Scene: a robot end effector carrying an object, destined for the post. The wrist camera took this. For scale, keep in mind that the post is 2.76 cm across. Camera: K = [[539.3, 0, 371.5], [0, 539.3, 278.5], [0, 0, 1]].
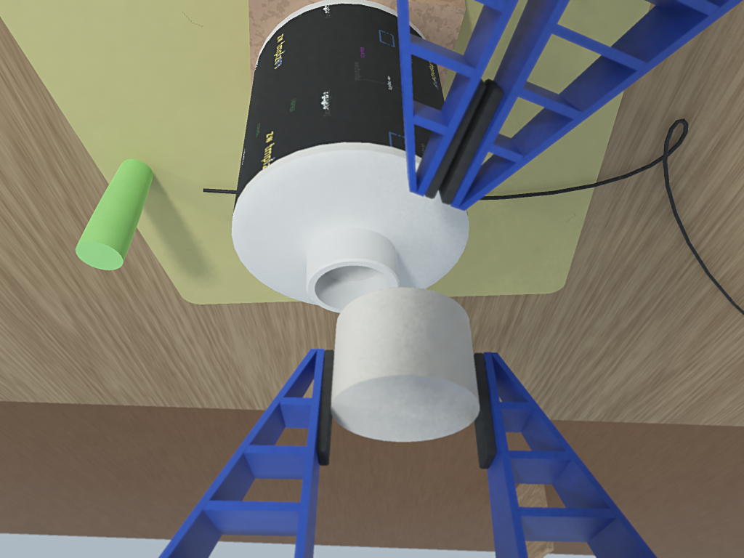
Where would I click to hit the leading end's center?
(402, 327)
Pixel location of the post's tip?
(353, 289)
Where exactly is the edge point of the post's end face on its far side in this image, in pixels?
(355, 313)
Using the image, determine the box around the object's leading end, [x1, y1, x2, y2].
[337, 286, 469, 361]
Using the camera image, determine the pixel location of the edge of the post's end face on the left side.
(308, 291)
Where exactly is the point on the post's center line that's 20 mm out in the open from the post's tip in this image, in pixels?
(354, 348)
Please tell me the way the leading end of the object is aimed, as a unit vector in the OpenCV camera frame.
[0.02, -0.77, 0.64]
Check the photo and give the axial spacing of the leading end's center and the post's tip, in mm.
23.9
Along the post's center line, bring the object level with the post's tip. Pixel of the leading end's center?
(395, 252)
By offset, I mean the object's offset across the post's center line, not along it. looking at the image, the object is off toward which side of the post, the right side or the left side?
the right side
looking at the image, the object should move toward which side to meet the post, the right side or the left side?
the left side
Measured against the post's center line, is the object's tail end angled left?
Yes
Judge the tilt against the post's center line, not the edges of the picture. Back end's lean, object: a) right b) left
b
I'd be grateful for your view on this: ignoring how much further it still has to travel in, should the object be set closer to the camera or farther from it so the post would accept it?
farther
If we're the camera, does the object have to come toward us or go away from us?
away from us
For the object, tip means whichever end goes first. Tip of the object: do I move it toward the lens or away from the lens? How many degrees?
Toward the lens, 3°
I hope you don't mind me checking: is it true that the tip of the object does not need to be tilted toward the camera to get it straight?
No
